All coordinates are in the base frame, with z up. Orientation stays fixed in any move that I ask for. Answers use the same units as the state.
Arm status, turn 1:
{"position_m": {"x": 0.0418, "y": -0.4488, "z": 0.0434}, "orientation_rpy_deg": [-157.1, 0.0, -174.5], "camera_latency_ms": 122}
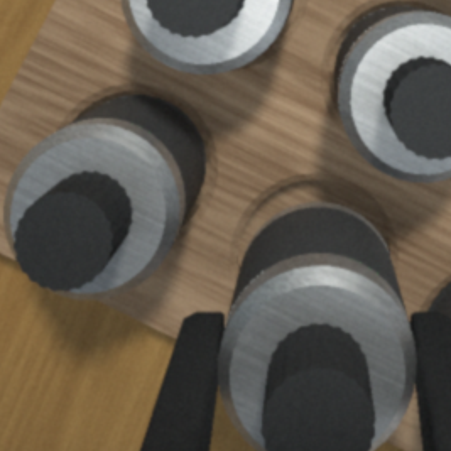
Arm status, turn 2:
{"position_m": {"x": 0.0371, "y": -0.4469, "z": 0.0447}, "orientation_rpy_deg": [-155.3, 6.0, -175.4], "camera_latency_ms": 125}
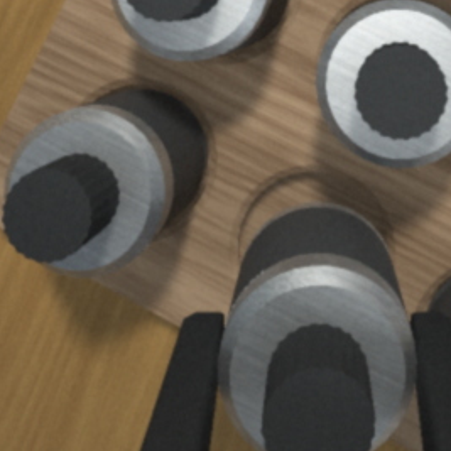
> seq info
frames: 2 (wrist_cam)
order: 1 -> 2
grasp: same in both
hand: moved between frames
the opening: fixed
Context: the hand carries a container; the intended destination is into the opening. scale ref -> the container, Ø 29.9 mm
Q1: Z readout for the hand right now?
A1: 0.0447 m
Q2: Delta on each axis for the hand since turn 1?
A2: {"x": -0.0047, "y": 0.0019, "z": 0.0013}
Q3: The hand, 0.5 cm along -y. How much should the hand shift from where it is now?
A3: {"x": 0.0000, "y": -0.0050, "z": 0.0000}
